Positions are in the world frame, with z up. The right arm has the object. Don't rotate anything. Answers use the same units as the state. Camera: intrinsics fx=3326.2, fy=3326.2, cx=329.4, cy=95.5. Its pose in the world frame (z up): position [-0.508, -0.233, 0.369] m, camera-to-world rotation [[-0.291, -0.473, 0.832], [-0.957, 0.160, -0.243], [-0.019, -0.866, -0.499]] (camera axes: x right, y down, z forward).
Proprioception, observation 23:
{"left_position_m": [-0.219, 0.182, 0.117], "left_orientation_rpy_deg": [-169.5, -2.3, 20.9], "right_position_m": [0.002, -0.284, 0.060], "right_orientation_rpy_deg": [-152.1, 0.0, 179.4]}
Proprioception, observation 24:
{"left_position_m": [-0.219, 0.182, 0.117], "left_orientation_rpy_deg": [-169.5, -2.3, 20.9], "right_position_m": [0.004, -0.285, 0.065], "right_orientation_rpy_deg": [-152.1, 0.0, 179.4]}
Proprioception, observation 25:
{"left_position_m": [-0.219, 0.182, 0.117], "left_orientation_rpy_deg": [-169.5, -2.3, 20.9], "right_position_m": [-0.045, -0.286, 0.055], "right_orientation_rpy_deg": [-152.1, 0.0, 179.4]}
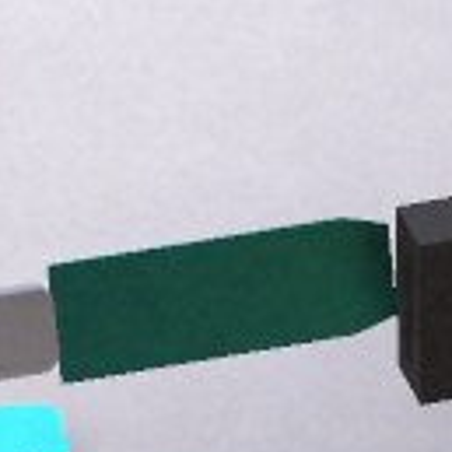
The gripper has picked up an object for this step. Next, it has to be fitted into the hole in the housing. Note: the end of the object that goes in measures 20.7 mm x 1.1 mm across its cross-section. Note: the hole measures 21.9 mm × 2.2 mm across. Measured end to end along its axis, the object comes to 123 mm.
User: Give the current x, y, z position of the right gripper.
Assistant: [-0.045, -0.286, 0.055]
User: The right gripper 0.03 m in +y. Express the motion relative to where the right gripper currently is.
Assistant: [0.000, 0.030, 0.000]
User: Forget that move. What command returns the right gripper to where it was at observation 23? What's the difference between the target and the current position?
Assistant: [0.047, 0.002, 0.005]
